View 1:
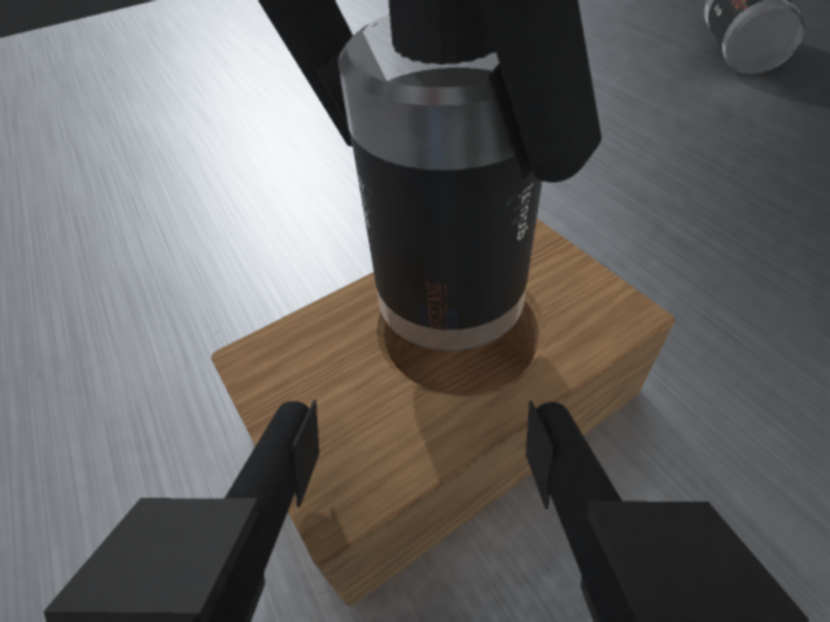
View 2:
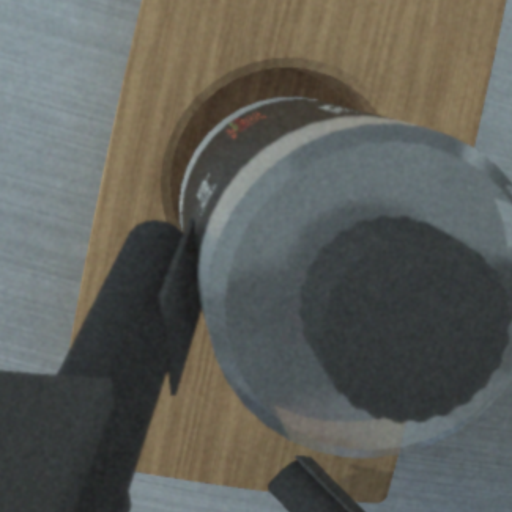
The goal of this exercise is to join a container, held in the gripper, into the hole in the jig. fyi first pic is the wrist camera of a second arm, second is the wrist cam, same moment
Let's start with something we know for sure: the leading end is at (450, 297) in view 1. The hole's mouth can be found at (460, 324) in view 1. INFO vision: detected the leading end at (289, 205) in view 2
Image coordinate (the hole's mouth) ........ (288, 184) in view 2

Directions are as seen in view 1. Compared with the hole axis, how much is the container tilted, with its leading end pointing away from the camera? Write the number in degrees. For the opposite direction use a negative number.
0

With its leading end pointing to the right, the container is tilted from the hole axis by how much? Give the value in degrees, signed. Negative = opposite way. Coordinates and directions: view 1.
0

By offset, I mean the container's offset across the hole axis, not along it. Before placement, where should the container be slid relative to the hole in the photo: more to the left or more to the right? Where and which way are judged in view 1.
It should be slid more to the right.
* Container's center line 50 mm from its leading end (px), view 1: (449, 141)
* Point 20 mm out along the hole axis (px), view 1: (460, 279)
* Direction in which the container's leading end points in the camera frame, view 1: [0.06, 0.66, 0.75]
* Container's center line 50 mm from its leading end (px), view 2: (347, 263)
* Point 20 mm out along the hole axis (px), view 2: (306, 200)
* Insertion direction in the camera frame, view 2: [-0.22, -0.01, 0.98]
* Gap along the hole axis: 13.1 mm
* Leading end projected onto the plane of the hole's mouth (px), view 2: (279, 195)
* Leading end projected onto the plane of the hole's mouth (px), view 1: (451, 325)
